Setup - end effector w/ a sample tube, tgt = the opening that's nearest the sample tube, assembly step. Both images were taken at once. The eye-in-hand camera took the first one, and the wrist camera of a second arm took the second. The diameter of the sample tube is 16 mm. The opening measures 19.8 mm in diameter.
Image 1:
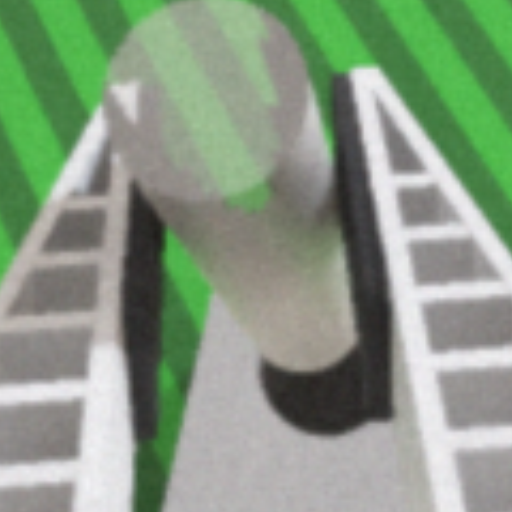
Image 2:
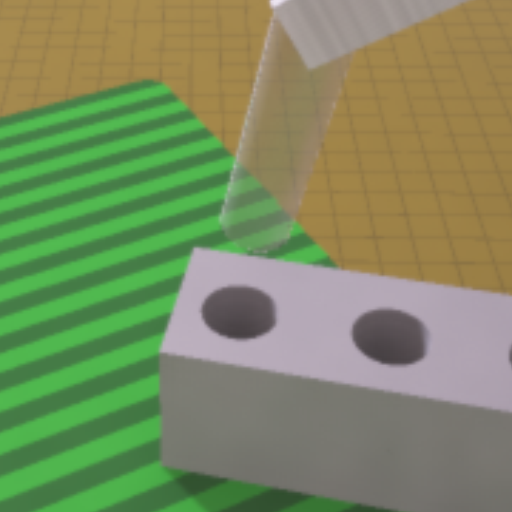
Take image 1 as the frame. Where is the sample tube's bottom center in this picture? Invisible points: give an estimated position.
[304, 306]
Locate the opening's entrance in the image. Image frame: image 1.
[326, 363]
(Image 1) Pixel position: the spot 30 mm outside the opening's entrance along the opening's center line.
[331, 294]
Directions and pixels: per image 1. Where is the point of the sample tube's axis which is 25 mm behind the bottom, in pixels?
[286, 266]
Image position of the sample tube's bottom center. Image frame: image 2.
[254, 228]
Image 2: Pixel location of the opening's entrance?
[239, 311]
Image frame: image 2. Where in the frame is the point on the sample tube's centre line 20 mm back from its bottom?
[275, 157]
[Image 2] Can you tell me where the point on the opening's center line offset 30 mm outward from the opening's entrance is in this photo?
[248, 216]
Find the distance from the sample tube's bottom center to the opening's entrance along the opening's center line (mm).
29.3
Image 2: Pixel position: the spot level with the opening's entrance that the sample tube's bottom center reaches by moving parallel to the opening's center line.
[245, 321]
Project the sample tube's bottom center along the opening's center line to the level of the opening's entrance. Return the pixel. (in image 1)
[303, 373]
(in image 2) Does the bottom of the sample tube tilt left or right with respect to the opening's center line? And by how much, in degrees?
9 degrees left
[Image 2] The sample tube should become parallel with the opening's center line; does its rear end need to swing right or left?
Left
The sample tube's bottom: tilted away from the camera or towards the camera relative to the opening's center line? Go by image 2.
Away
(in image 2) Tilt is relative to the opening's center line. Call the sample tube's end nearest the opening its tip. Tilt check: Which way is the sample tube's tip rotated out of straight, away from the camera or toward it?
The tip is rotated 5° away from the camera.
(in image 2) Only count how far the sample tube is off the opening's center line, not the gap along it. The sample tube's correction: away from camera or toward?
Away from the camera.
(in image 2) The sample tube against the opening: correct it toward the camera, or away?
away
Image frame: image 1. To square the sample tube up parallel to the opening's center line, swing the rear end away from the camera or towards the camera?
Away
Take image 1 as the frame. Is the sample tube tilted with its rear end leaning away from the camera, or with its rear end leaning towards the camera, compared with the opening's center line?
Towards
